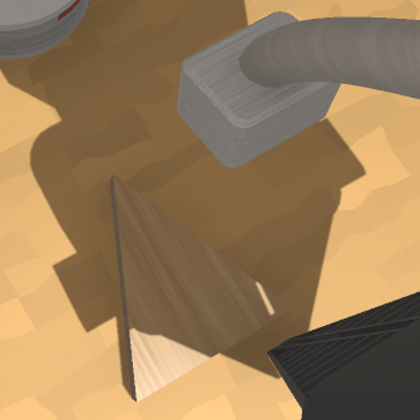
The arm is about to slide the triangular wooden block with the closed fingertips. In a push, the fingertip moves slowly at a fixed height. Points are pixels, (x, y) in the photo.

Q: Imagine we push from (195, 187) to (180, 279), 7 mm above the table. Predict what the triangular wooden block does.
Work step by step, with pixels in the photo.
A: In the photo, it goes mostly down.
The center of mass is at (176, 290).
The push's line passes through the center of mass.
Pushing down, through the center of mass, slides it with almost no turn.
Answer: It slides along with almost no turn.
